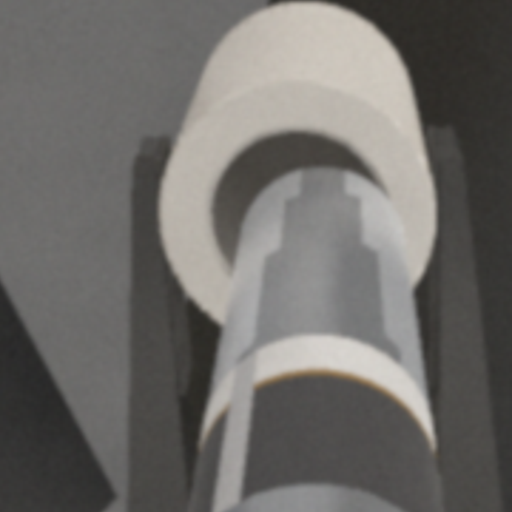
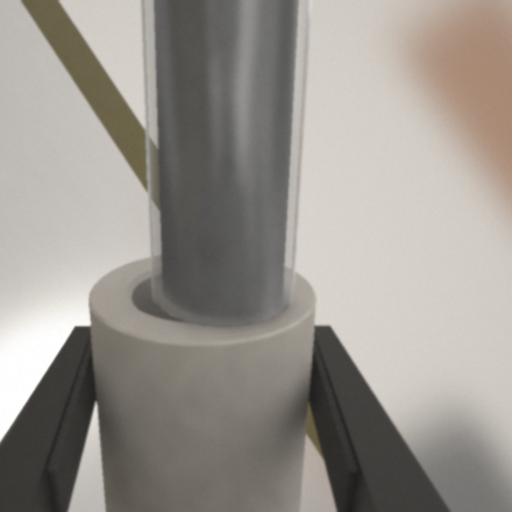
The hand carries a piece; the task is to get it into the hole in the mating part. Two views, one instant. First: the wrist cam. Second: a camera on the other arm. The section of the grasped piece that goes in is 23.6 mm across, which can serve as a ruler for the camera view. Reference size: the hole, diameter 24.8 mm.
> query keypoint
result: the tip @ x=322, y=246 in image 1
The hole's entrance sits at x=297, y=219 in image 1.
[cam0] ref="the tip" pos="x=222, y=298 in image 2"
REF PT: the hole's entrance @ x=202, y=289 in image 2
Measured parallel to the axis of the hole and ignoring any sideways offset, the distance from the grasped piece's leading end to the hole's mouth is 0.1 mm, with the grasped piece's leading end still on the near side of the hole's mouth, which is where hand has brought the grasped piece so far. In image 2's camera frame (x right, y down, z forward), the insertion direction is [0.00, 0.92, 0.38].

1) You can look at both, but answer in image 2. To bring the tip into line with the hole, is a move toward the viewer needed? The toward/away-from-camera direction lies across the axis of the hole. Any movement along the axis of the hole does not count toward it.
No

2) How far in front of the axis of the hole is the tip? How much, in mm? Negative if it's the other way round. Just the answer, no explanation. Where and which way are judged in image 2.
4
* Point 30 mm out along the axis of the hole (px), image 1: x=292, y=290
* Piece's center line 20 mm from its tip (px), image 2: x=223, y=180
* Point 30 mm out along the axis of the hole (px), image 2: x=201, y=111
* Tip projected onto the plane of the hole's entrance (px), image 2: x=222, y=298
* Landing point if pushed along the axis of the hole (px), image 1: x=322, y=246

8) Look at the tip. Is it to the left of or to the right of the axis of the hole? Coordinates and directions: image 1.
Right

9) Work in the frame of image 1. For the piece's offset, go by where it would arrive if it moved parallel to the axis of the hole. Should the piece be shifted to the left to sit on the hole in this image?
Yes
